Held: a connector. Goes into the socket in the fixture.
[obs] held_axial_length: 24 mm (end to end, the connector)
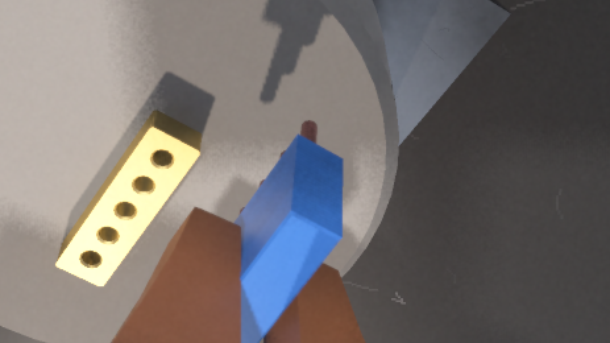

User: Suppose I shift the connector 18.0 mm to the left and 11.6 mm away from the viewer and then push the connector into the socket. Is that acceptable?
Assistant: Not yet. Tilt the connector's tail end 4° to the right and 2° away from the viewer, pivoting on its leading end. Roll it 2° clockwise, as seen from its tail end. Then make that move, and slide it straight in.

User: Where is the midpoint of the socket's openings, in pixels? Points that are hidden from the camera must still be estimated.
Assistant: (125, 210)

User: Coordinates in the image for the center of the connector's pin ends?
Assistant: (267, 185)

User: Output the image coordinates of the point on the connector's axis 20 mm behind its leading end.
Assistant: (253, 287)

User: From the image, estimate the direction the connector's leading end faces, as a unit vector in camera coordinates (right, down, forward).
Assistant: [0.06, -0.46, 0.89]

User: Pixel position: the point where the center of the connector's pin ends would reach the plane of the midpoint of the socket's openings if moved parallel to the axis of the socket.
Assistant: (267, 156)
